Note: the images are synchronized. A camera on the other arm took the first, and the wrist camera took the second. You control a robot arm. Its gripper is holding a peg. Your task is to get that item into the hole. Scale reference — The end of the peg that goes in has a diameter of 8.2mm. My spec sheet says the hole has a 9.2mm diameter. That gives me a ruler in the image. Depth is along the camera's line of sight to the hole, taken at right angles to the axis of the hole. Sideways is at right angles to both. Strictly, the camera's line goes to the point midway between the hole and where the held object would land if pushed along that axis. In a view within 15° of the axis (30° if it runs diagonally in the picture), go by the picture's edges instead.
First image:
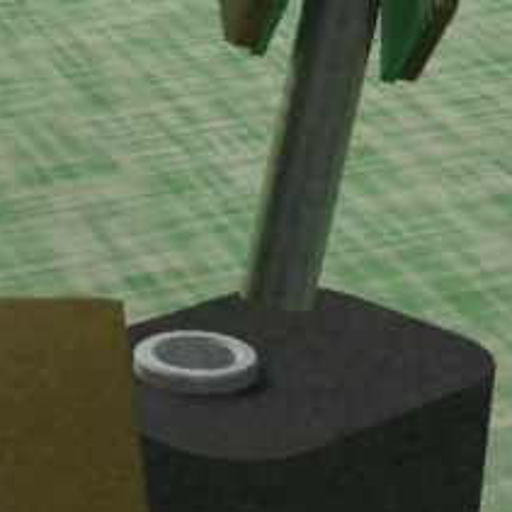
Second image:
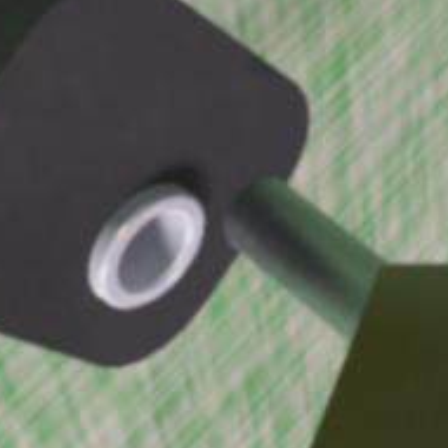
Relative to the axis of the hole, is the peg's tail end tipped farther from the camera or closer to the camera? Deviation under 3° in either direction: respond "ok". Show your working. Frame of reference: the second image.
If it were straight, the peg would be seen about 59° from end-on
It's seen about 45° from end-on
Its tail end leans 59 - 45 = 14° closer to the camera, so its tip points farther from the camera
Answer: Closer
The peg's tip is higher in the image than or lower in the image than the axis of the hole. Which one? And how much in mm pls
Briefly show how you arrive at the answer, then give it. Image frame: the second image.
Tip at [259, 214], hole at [155, 252]
Gap along the axis ≈ 8.5 mm
Pushed straight in, it lands at [200, 171]
Its miss has a component of 91.4 px up in the image
Scale that way ≈ 9.89 px/mm
Offset = 91.4 / 9.89 = 9.2 mm
Answer: 9.2 mm higher
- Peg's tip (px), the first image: [275, 301]
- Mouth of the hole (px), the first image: [196, 352]
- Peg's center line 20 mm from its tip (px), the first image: [315, 120]
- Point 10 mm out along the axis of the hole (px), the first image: [202, 268]
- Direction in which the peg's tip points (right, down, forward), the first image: [-0.21, 0.97, 0.16]
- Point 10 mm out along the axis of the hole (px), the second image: [223, 303]
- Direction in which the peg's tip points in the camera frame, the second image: [-0.66, -0.47, 0.59]
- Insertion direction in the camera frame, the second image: [-0.77, -0.52, 0.37]
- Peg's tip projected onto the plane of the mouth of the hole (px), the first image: [269, 374]
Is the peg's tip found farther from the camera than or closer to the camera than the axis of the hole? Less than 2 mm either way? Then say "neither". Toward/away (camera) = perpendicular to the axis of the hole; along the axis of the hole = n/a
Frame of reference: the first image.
Closer
